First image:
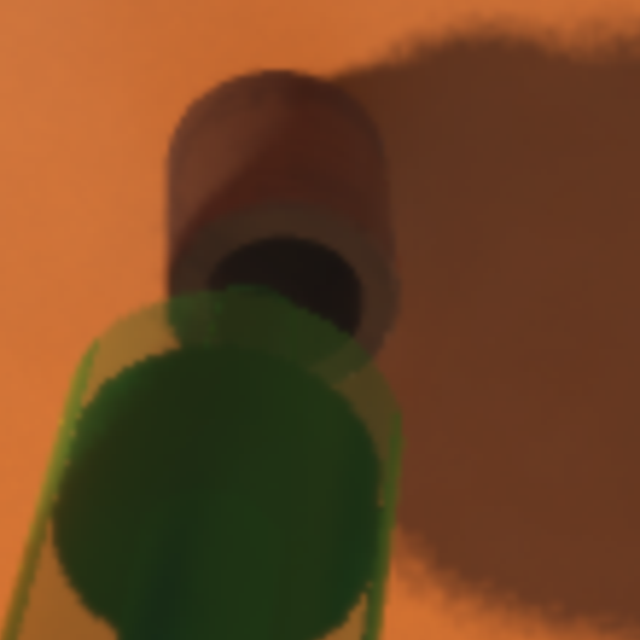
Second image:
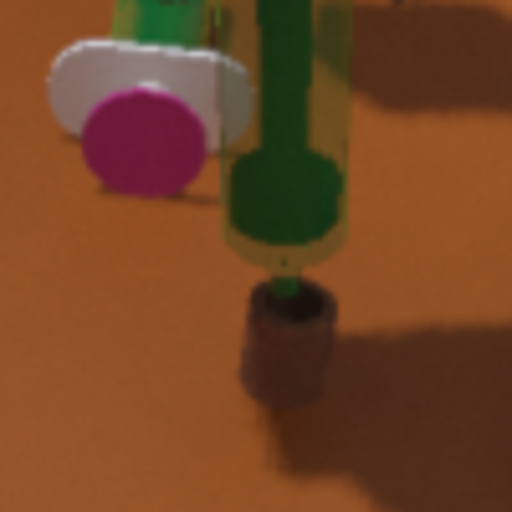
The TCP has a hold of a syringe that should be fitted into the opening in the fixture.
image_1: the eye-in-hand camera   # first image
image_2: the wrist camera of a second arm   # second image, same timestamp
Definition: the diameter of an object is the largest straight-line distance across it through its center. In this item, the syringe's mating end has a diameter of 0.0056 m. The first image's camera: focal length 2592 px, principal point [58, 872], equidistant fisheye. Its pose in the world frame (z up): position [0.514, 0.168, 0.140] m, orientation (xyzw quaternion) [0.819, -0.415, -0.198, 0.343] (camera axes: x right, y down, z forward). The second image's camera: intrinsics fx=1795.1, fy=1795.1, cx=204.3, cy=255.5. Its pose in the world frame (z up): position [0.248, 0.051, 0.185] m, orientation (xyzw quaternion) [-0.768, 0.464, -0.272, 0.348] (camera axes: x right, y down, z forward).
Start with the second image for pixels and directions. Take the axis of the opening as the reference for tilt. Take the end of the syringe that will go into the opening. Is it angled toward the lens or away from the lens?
Away from the lens
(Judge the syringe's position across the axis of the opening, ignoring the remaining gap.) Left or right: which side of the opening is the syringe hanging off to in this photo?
left
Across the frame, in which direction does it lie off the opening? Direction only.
left
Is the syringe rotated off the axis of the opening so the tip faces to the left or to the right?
Right
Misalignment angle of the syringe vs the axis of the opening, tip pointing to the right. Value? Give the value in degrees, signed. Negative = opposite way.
+7
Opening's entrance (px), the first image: [283, 304]
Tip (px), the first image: [255, 316]
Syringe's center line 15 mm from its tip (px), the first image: [224, 477]
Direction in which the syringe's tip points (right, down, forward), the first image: [0.17, -0.72, 0.67]
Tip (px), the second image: [284, 287]
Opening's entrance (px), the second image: [294, 302]
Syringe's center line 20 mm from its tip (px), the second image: [284, 181]
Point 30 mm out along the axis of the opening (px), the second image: [321, 137]
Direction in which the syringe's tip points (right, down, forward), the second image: [0.03, 0.77, 0.64]
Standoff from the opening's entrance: 2.3 mm
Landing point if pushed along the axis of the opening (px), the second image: [282, 299]
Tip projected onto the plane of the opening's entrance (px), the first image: [254, 293]
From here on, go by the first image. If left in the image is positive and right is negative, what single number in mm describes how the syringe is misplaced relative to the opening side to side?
+1.6 mm
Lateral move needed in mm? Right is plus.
1.6 mm
